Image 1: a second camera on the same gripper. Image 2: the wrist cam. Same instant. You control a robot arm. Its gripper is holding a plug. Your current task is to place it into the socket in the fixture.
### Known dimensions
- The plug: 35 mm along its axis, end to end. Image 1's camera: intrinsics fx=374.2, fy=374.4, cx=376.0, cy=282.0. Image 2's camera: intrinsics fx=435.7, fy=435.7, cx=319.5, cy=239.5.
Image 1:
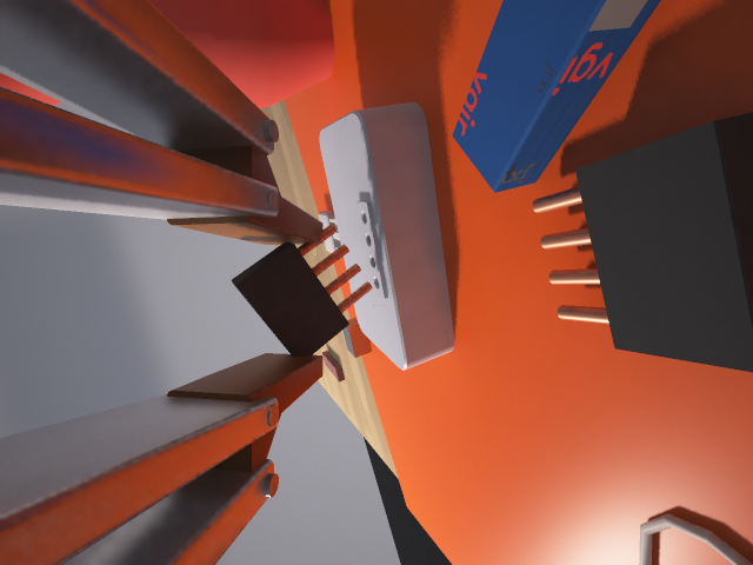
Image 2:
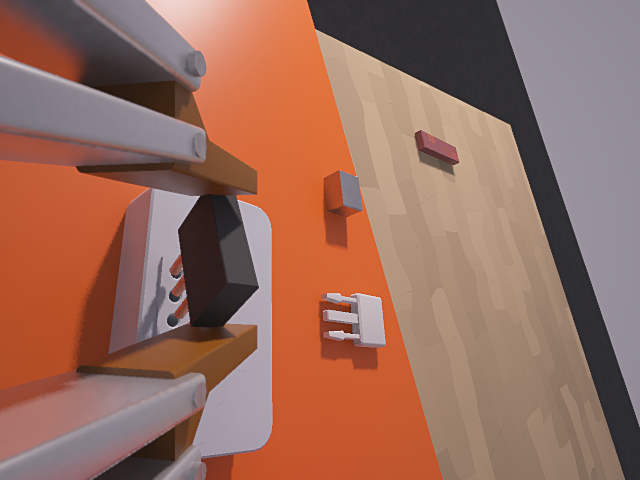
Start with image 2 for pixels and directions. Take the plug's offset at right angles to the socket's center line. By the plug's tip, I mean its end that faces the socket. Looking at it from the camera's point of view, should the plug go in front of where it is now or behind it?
behind
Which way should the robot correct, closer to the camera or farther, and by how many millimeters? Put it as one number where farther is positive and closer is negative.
+3 mm
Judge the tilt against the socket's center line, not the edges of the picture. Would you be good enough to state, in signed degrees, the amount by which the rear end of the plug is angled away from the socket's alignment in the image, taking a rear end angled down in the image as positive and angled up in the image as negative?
-20.6°
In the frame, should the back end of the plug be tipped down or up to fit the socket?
down
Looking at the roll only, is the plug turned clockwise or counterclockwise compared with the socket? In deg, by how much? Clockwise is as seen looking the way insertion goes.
0.7° counterclockwise
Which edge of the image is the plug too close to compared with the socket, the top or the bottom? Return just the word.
top
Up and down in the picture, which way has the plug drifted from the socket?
Up
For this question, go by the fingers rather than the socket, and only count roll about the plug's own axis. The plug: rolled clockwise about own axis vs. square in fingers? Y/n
Yes
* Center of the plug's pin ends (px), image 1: (352, 257)
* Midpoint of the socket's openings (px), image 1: (370, 250)
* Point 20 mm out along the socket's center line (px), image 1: (316, 265)
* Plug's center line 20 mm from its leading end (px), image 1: (305, 293)
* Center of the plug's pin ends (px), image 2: (177, 303)
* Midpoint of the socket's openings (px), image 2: (174, 308)
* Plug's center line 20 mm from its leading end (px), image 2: (206, 266)
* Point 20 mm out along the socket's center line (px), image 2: (207, 296)
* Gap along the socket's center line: 8 mm
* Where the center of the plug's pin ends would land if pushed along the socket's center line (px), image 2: (165, 307)
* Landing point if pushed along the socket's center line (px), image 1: (373, 251)
